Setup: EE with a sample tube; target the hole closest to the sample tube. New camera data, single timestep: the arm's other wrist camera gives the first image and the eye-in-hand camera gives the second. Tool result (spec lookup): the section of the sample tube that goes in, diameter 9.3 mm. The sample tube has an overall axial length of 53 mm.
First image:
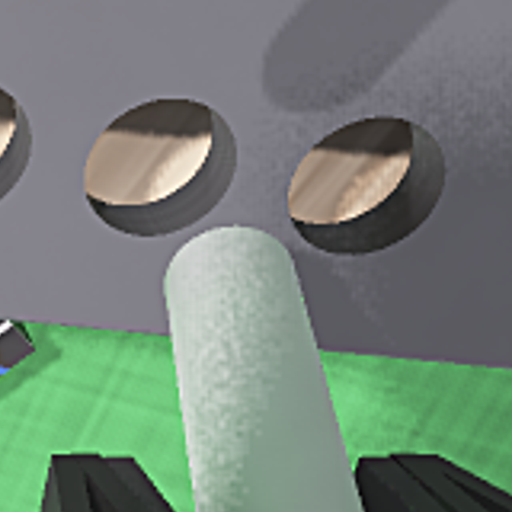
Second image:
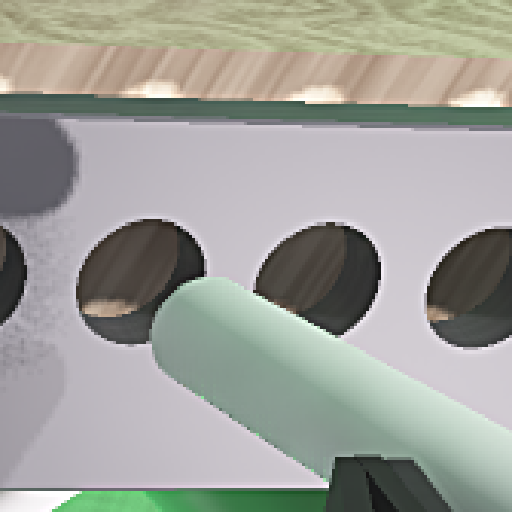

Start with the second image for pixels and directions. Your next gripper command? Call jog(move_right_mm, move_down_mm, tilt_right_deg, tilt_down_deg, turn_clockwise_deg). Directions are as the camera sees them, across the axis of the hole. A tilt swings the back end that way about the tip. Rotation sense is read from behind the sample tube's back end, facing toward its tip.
jog(1.5, 2.6, -10, 2, 0)
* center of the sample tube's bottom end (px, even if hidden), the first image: (227, 275)
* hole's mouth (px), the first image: (159, 168)
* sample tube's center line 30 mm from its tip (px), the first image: (268, 471)
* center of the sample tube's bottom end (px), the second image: (195, 326)
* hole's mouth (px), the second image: (141, 283)
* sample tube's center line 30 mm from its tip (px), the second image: (430, 467)
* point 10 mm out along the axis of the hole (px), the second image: (179, 323)
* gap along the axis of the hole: 17 mm
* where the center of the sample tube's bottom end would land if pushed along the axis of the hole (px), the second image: (128, 258)
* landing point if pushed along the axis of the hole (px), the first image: (171, 197)
